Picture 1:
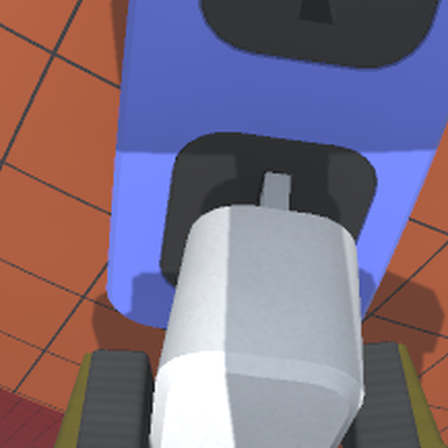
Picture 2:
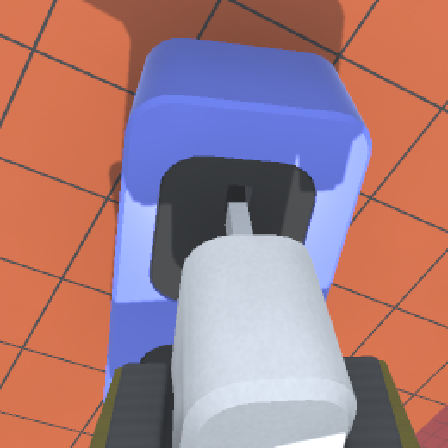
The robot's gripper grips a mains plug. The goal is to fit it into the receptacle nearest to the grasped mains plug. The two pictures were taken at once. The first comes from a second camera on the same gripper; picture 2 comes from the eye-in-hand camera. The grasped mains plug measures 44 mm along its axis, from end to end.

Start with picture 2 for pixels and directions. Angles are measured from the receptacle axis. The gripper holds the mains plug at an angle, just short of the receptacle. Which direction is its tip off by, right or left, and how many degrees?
Left, 3 degrees
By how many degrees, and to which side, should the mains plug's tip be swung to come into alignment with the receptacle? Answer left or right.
3 degrees, right
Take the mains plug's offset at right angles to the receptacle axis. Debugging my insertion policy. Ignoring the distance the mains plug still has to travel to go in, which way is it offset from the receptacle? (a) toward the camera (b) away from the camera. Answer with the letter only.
b
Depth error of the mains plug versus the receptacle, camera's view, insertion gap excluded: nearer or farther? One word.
farther
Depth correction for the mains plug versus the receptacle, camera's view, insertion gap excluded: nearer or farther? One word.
nearer
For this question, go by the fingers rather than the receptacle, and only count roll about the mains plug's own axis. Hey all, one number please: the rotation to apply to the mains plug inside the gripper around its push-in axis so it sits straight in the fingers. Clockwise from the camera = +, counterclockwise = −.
-9°
